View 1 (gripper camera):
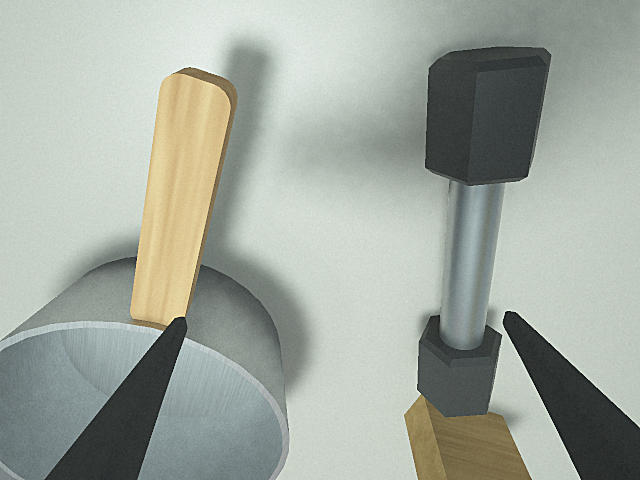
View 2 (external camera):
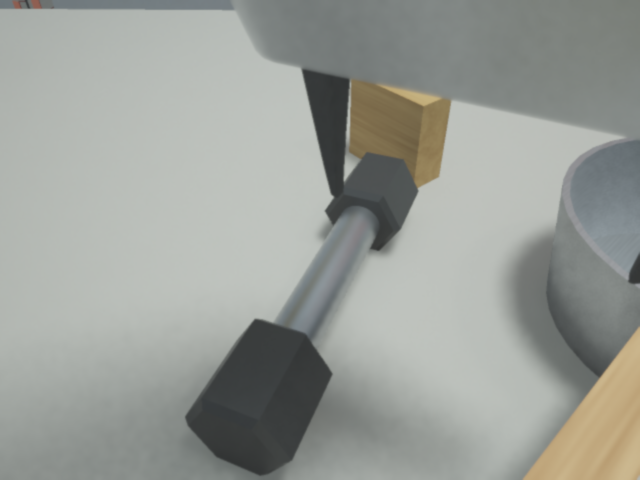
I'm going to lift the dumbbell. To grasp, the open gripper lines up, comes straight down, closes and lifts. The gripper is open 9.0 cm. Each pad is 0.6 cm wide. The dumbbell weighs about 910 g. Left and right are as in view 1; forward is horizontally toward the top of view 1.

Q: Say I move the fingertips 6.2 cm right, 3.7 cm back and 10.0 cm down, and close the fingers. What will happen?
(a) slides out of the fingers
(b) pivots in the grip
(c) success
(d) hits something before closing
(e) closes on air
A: c

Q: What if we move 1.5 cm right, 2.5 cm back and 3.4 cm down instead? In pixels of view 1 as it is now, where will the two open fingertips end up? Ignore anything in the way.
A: [258, 312] and [491, 309]

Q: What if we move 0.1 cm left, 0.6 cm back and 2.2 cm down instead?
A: [205, 290] and [471, 285]

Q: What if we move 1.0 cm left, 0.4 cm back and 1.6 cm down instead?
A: [172, 297] and [451, 292]

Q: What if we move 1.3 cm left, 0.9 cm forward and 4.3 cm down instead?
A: [177, 223] and [425, 219]

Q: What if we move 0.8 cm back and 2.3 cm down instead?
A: [208, 294] and [471, 290]

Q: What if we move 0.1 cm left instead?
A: [183, 322] and [500, 317]

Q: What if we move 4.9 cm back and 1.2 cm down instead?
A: [217, 402] and [460, 398]

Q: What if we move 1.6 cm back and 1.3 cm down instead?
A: [205, 332] and [476, 327]
